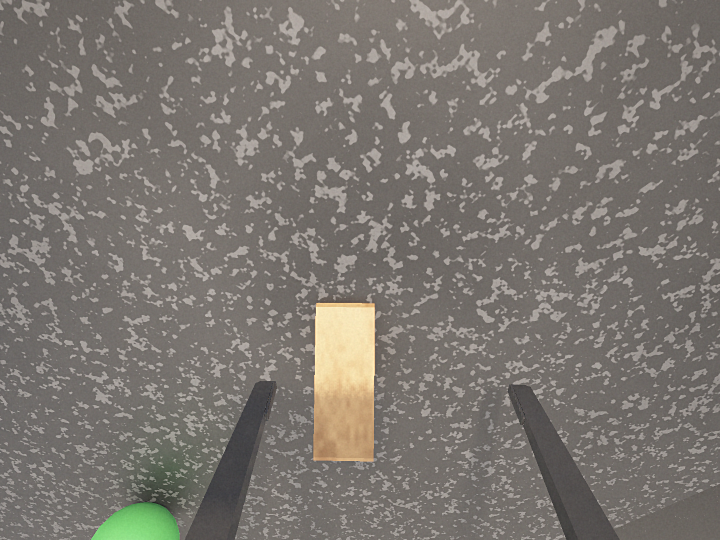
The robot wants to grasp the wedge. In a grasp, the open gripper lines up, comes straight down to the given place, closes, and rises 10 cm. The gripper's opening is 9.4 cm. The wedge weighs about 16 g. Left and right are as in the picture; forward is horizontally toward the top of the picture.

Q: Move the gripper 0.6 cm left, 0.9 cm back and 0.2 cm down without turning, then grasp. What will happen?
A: It's held firmly, and lifts cleanly.

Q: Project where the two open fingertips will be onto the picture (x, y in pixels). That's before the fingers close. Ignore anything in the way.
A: (265, 396) and (488, 399)

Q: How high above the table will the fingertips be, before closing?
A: 2.0 cm

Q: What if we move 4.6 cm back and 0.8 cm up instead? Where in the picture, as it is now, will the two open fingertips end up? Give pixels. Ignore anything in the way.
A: (283, 472) and (494, 476)
